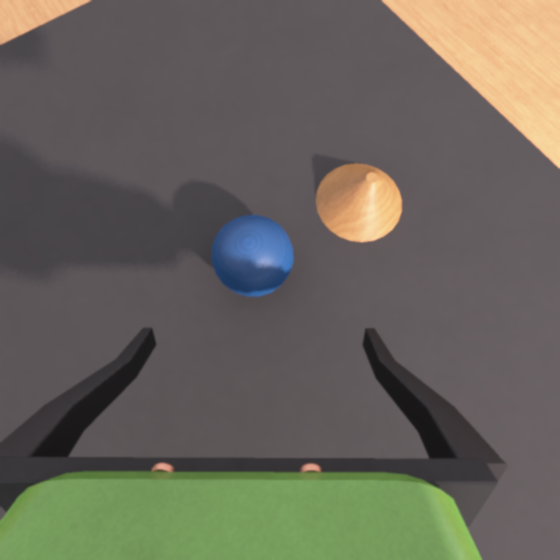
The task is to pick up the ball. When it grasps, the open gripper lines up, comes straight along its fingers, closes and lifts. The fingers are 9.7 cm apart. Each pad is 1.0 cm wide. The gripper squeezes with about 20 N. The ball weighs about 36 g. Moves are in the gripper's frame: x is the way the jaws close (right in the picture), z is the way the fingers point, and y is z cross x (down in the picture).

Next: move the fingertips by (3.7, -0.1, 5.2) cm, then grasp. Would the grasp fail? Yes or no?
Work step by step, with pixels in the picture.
Open fingertips: (246, 282) and (400, 282)
Their height above the table: 1.4 cm
Way in: a finger hits the ball at (240, 289).
Answer: Yes

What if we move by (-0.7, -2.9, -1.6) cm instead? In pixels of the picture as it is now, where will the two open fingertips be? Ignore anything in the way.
(102, 301) and (368, 302)

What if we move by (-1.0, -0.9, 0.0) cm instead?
(127, 319) and (343, 320)

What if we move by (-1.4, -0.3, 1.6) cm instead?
(138, 311) and (328, 312)

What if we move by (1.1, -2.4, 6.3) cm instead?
(205, 241) and (360, 242)

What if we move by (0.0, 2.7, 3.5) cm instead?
(186, 335) and (342, 335)

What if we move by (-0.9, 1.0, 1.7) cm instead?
(155, 330) and (336, 331)
